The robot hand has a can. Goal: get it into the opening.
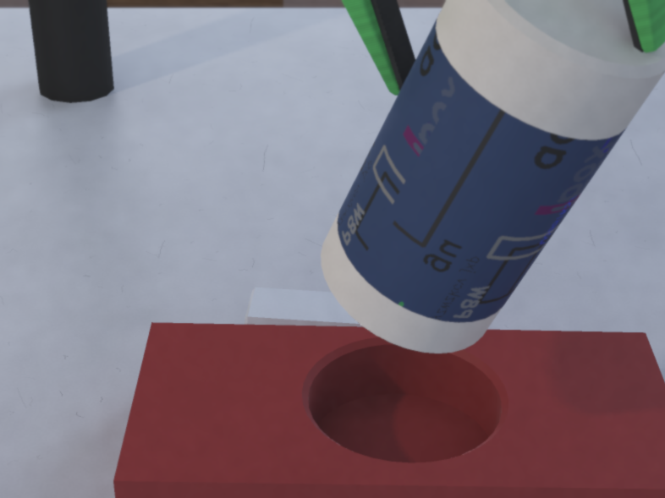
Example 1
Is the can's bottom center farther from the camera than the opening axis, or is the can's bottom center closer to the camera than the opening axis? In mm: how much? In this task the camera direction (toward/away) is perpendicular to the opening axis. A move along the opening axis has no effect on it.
Closer, 3.7 mm
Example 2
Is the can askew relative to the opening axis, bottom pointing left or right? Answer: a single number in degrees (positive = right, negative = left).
-20
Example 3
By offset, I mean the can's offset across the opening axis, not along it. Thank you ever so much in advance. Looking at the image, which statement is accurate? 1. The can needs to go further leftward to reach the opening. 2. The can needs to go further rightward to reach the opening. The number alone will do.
2
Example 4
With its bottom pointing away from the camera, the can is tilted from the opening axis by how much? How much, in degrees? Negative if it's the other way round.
11
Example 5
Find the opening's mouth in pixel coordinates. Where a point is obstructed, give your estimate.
(405, 394)
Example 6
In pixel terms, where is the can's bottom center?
(405, 285)
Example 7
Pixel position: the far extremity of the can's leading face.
(413, 232)
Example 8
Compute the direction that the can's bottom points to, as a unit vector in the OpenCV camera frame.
[-0.38, 0.65, 0.66]
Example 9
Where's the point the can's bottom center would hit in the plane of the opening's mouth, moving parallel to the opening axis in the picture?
(397, 401)
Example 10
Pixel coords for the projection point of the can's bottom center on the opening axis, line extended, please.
(413, 279)
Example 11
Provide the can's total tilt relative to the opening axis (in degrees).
23°
